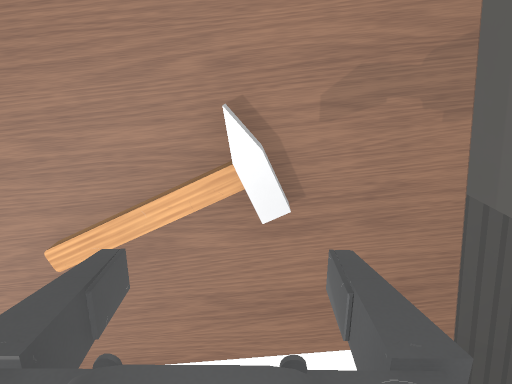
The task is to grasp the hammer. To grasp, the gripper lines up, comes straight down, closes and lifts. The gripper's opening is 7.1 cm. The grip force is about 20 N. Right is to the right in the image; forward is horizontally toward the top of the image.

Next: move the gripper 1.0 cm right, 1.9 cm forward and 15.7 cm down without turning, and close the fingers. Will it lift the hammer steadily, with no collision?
Yes.
